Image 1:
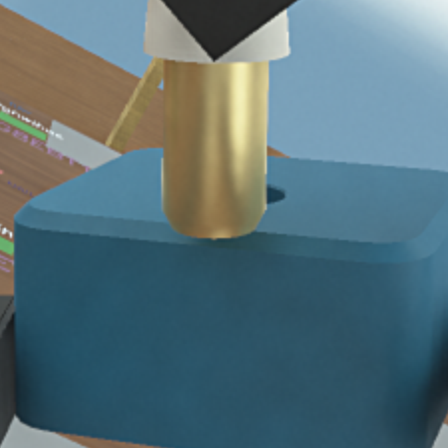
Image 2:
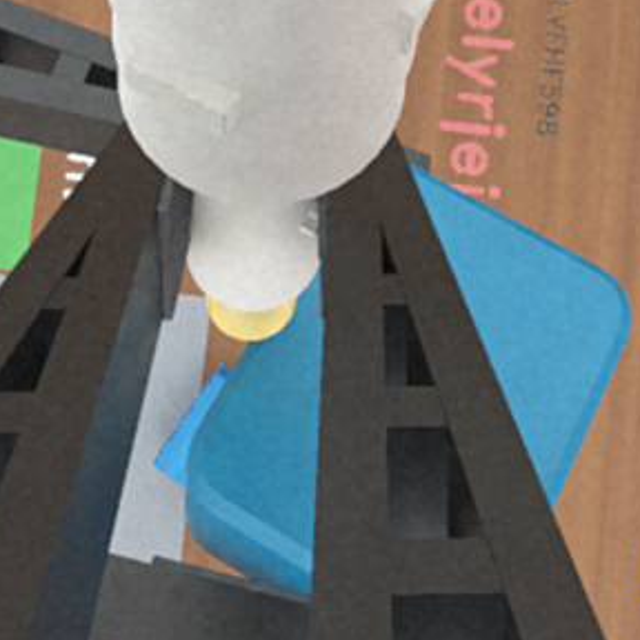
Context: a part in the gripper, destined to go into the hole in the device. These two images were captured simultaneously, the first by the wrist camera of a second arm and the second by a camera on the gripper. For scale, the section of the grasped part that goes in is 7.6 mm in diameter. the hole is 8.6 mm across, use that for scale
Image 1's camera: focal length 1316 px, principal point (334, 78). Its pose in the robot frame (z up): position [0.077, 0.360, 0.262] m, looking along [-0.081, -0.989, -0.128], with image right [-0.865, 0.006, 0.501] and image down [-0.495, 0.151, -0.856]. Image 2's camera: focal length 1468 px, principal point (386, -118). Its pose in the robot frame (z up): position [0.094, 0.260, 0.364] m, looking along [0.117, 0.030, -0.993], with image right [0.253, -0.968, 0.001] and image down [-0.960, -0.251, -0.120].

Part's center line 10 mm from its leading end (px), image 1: (216, 92)
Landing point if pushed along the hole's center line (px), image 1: (213, 237)
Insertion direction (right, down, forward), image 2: [-0.12, 0.56, 0.82]
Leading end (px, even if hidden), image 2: (251, 300)
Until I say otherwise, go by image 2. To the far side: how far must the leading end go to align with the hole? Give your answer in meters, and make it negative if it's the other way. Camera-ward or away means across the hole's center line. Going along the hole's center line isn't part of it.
-0.0003
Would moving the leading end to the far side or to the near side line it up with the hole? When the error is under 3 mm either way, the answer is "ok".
ok
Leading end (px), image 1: (213, 225)
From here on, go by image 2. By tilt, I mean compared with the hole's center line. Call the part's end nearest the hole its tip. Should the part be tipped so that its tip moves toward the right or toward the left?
Its tip should move toward the left.
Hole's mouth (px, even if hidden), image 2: (405, 352)
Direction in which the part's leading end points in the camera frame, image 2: [-0.09, 0.57, 0.82]
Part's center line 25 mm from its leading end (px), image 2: (257, 181)
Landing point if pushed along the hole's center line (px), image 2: (250, 303)
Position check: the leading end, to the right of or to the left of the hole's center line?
Left
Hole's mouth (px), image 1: (234, 193)
